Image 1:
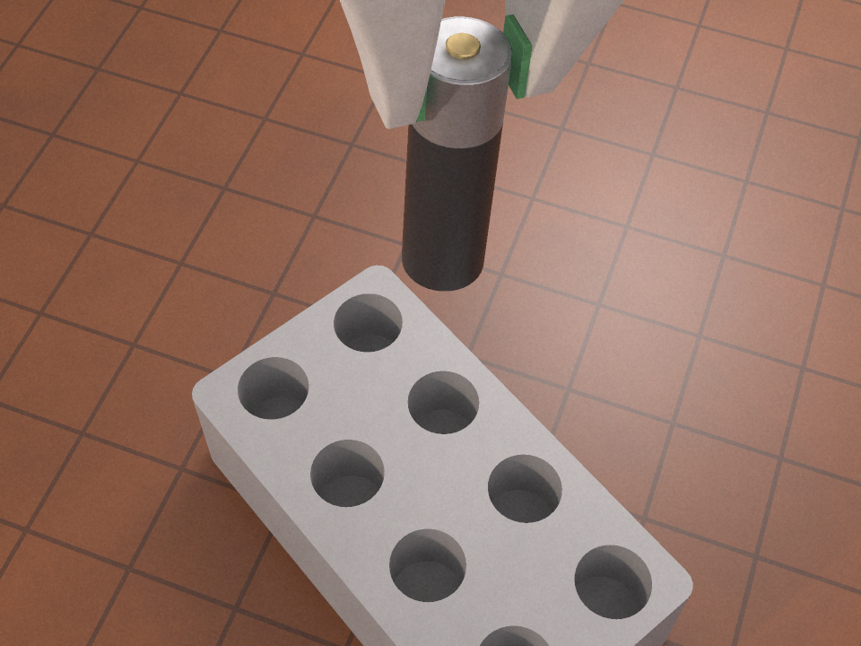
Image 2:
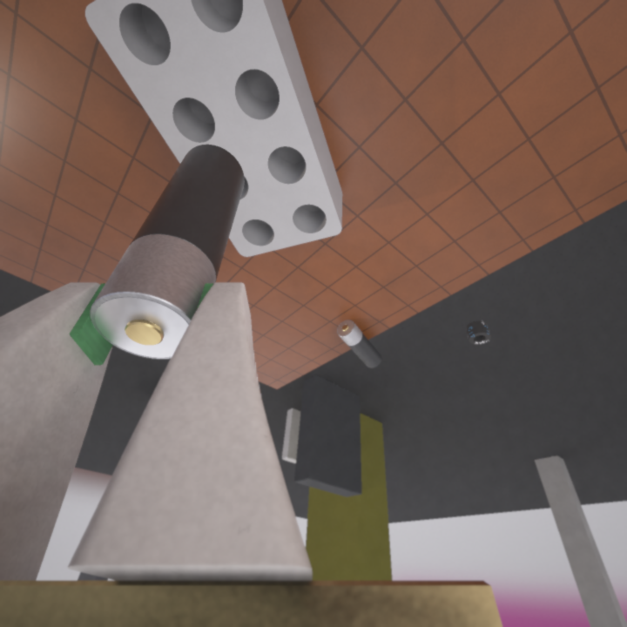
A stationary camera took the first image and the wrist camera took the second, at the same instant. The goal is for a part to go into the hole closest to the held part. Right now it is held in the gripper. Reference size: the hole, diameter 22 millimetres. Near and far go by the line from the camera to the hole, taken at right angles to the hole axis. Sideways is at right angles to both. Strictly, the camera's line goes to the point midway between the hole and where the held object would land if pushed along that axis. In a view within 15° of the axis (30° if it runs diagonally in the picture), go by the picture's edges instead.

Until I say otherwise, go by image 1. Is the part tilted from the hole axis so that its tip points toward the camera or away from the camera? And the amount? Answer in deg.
4 degrees toward

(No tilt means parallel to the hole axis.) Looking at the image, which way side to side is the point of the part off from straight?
Left

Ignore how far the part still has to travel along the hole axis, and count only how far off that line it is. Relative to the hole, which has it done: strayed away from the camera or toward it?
toward
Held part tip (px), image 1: (442, 259)
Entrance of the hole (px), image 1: (443, 402)
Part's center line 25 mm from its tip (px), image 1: (449, 193)
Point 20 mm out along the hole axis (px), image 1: (444, 369)
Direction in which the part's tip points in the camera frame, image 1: [-0.05, 0.59, 0.81]
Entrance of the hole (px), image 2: (257, 95)
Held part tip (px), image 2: (214, 175)
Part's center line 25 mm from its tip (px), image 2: (197, 213)
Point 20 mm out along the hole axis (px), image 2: (249, 111)
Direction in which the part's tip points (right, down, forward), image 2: [0.00, -0.73, 0.68]
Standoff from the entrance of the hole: 77.6 mm
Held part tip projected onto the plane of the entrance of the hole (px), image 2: (254, 95)
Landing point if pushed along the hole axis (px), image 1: (438, 403)

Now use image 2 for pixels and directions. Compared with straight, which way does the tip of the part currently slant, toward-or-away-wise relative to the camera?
Away from the camera

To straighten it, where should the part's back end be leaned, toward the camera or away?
It should be leaned away from the camera.
